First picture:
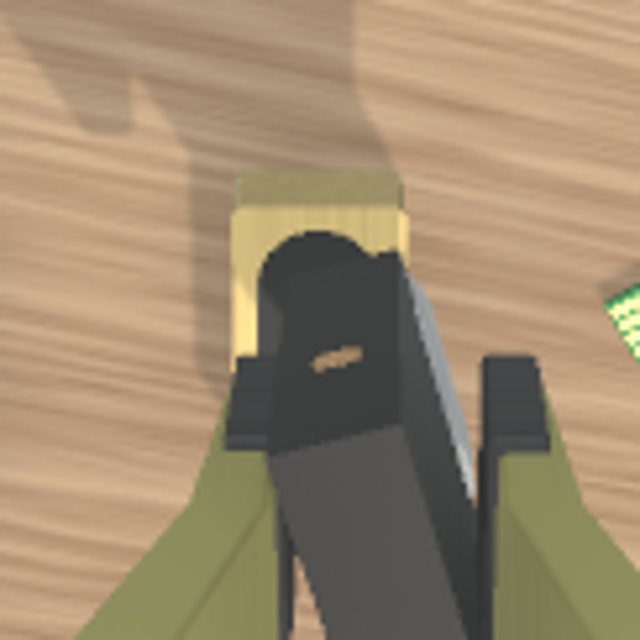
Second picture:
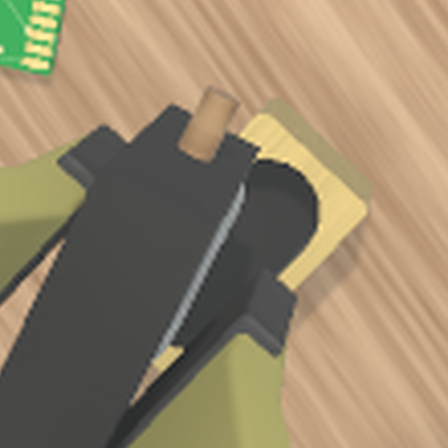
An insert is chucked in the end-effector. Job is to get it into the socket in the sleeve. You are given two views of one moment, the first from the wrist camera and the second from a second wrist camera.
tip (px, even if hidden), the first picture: (388, 381)
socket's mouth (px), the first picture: (319, 355)
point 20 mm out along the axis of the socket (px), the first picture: (317, 426)
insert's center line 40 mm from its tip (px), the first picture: (388, 559)
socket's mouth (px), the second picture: (225, 255)
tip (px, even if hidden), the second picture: (162, 237)
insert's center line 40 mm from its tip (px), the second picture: (97, 330)
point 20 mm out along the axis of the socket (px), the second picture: (199, 295)
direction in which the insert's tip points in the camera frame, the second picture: [-0.02, -0.14, 0.99]
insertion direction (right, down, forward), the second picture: [0.02, -0.13, 0.99]
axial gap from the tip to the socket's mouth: 9.9 mm
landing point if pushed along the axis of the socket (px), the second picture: (177, 220)
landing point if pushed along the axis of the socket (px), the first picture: (387, 347)
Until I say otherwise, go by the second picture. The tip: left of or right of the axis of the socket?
left
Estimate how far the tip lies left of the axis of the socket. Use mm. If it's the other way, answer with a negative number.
6.3
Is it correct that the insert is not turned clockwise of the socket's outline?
Yes
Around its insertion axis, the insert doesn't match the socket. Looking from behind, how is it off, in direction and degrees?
Counter-clockwise by 16°
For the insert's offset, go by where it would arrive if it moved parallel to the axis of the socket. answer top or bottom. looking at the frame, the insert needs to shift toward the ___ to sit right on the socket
bottom
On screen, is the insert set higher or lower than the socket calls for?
higher
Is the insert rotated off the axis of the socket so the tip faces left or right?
left
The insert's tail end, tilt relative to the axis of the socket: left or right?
right
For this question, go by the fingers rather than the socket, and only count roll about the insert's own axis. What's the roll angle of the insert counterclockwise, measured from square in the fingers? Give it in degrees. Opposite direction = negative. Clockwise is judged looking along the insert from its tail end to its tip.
16
